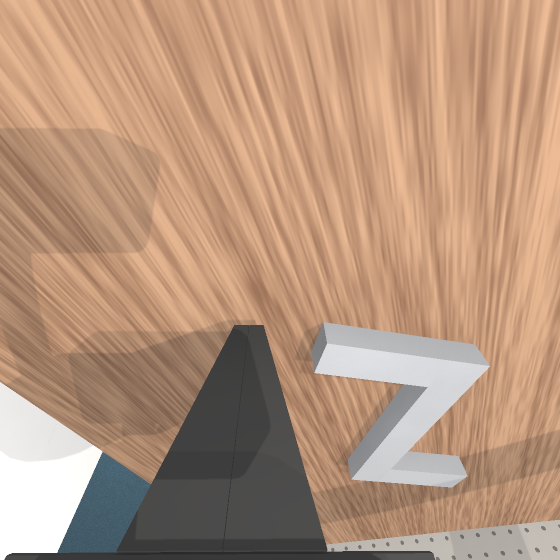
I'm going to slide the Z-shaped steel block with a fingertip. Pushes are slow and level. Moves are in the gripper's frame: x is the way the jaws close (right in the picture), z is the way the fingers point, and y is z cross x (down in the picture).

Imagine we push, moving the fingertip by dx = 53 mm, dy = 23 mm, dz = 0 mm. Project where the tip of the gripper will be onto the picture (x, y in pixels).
(361, 369)

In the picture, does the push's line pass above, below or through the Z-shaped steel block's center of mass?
Above it

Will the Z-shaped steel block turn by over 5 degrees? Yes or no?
Yes
